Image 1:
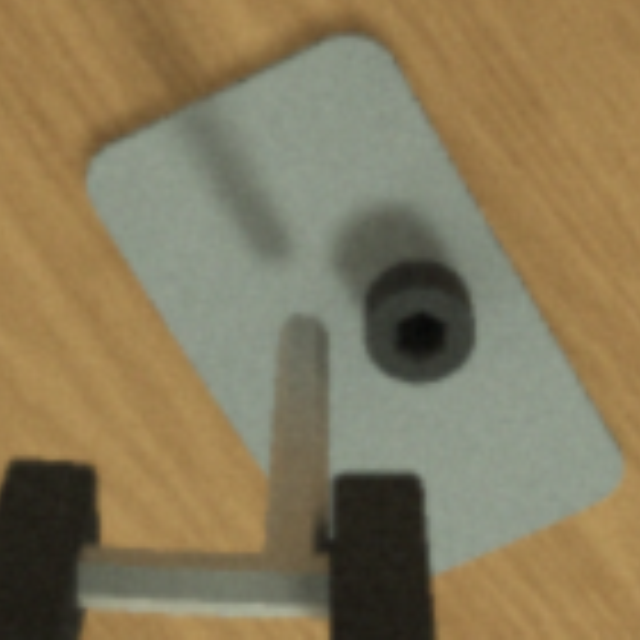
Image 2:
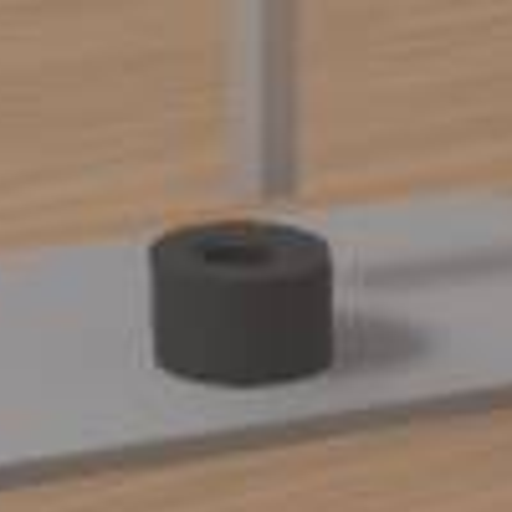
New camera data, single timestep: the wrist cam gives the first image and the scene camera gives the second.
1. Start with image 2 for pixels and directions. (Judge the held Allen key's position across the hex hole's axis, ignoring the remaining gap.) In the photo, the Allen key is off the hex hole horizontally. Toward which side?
The right side
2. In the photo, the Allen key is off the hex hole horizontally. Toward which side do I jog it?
The left side
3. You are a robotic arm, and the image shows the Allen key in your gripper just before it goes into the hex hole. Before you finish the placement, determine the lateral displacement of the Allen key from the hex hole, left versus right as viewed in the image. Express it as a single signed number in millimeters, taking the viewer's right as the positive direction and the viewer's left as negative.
+2 mm
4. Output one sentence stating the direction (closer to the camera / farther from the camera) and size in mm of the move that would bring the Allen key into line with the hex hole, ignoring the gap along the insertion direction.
Move it 14 mm closer to the camera.
